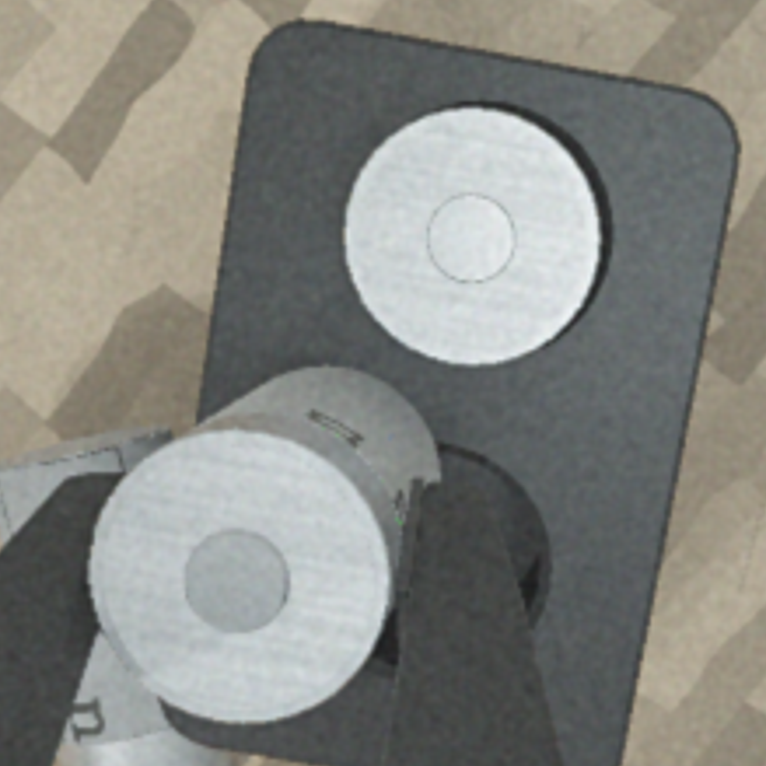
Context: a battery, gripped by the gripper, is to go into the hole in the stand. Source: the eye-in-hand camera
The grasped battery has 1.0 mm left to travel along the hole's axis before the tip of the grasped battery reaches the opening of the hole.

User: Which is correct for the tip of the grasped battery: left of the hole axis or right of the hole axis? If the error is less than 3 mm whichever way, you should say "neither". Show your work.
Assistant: Leading end at (329, 476), hole at (426, 565)
Gap along the axis ≈ 1.0 mm
Pushed straight in, it lands at (330, 475)
Its miss has a component of 94.6 px left
Scale that way ≈ 8.5 px/mm
Offset = 94.6 / 8.5 = 11.1 mm
Answer: left

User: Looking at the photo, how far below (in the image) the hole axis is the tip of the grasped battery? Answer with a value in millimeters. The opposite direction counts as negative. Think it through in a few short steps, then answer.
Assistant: Leading end at (329, 476), hole at (426, 565)
Gap along the axis ≈ 1.0 mm
Pushed straight in, it lands at (330, 475)
Its miss has a component of 90.1 px up in the image
Scale that way ≈ 8.34 px/mm
Offset = 90.1 / 8.34 = 10.8 mm
Answer: -10.8

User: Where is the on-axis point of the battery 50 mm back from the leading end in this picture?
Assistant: (238, 579)

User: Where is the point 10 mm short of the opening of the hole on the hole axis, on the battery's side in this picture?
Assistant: (418, 586)

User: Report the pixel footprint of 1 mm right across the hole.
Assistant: 8.5

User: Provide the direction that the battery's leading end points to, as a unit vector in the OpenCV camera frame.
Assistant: [0.01, -0.16, 0.99]

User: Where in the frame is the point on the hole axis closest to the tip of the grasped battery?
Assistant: (425, 567)

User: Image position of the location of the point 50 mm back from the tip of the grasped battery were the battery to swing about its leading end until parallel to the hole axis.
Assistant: (238, 579)
